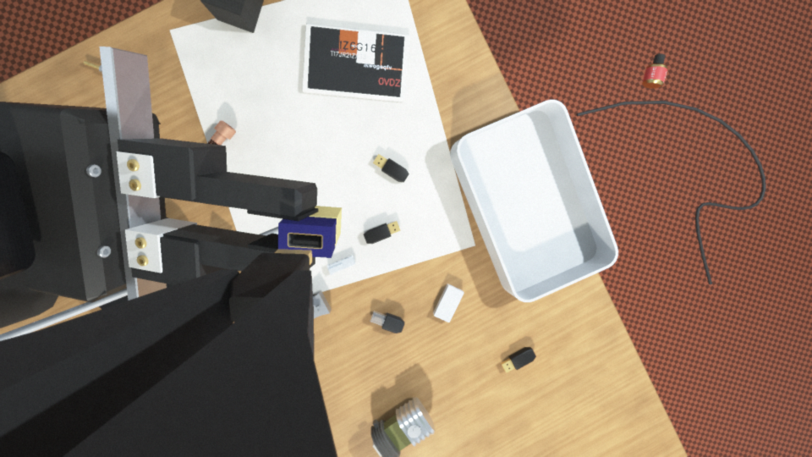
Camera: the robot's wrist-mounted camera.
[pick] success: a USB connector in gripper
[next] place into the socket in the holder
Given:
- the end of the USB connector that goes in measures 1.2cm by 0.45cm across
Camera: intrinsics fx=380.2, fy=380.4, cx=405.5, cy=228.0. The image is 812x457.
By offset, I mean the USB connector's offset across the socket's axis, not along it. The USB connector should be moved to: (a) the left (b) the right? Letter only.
b

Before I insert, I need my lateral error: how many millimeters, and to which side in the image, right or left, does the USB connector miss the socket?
2 mm, left

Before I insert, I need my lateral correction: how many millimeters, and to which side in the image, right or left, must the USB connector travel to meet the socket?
2 mm, right

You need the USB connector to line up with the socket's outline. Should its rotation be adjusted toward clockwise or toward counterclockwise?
It should be adjusted toward clockwise.

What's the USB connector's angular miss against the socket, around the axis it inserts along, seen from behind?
3 degrees counterclockwise

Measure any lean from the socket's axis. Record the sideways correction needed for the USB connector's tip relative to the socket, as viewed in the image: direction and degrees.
Left, 2°

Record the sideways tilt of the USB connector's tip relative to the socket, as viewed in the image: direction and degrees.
Right, 2°

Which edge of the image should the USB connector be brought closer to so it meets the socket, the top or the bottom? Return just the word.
top
